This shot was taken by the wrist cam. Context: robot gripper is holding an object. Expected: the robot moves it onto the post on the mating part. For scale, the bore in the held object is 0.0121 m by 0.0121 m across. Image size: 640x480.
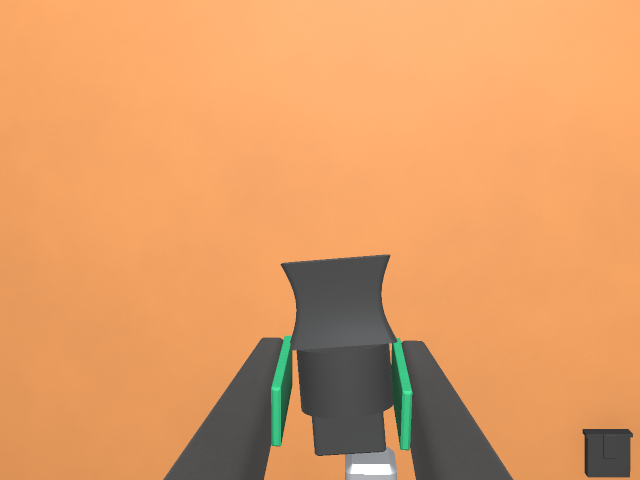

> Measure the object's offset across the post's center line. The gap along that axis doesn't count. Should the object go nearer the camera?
Yes
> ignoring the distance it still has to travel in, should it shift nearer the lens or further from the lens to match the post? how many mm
nearer the lens, 2.4 mm
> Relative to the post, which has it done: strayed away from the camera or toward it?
away
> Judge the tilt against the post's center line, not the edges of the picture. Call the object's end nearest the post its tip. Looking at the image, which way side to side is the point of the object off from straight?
Right
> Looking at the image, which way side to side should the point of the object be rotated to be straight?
Left
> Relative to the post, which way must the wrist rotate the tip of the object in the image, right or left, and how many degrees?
Left, 3.9 degrees
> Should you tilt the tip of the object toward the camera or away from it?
away
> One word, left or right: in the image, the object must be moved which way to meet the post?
right
